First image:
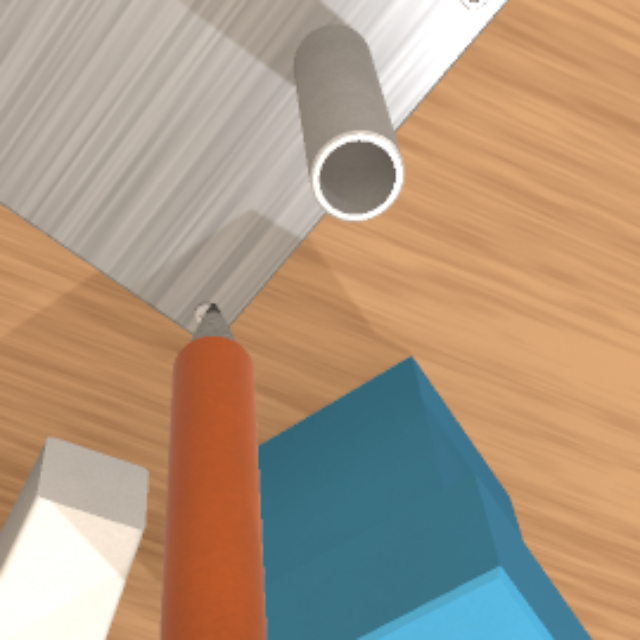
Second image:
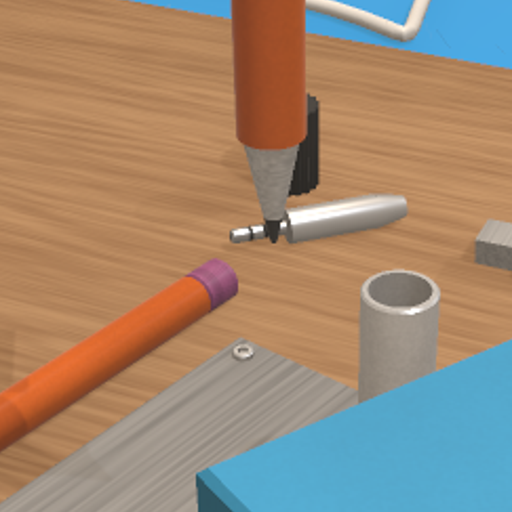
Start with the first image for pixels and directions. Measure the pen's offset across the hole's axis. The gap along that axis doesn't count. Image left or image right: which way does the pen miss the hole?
Image left
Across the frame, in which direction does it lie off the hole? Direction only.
left
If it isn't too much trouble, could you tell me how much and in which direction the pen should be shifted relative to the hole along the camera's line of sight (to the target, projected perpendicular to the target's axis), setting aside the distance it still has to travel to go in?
9 mm toward the camera
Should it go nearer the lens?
Yes
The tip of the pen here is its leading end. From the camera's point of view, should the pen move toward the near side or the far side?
Toward the near side.
